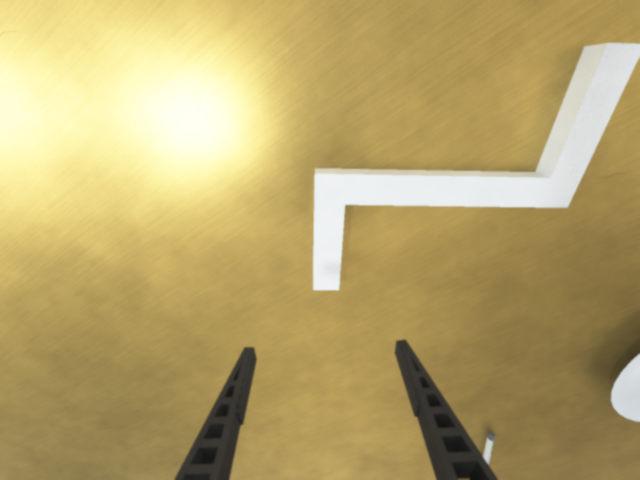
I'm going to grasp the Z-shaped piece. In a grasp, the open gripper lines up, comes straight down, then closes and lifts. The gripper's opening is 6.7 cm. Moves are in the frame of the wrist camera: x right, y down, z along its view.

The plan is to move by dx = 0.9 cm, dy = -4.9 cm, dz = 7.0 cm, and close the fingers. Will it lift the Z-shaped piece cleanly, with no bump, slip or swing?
Yes.
